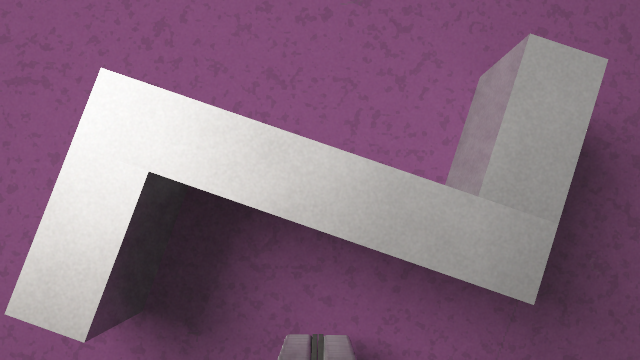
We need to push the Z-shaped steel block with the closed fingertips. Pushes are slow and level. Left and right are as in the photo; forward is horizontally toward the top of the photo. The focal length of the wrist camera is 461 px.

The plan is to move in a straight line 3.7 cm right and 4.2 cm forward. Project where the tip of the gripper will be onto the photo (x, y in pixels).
(467, 168)

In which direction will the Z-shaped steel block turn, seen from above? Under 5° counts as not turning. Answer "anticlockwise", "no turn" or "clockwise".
anticlockwise

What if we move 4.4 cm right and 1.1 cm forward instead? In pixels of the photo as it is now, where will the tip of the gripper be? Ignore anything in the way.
(497, 293)
